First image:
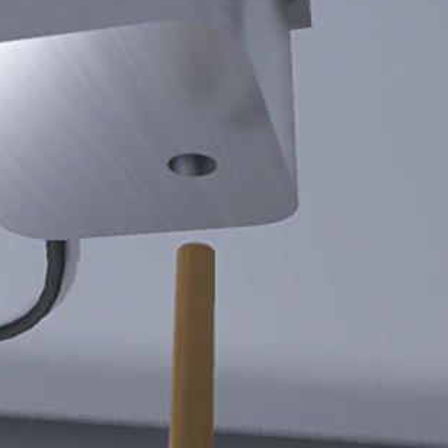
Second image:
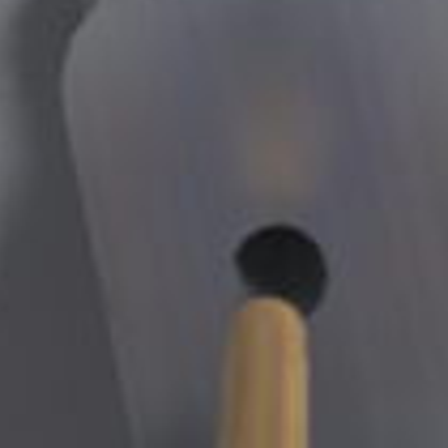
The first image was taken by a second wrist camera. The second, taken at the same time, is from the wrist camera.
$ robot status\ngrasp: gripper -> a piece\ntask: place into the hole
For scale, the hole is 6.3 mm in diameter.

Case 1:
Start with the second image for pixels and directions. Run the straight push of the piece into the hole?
No. Shift the piece 0.7 mm right. Then push it straight in.

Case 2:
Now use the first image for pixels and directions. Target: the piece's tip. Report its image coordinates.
(196, 248)

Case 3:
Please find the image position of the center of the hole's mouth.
(192, 165)

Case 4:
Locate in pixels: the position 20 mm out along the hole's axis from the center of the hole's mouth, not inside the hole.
(187, 325)

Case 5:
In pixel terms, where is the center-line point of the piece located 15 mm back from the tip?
(192, 380)

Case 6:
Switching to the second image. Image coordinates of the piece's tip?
(266, 336)

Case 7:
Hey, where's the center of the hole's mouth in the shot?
(279, 275)

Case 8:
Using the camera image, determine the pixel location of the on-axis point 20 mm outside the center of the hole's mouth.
(278, 399)

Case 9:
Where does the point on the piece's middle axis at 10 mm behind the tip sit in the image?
(264, 404)

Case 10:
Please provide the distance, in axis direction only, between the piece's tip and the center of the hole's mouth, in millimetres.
10.9

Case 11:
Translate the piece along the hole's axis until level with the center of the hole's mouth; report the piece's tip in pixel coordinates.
(268, 274)

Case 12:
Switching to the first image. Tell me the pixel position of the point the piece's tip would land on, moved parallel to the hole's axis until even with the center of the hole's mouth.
(198, 165)
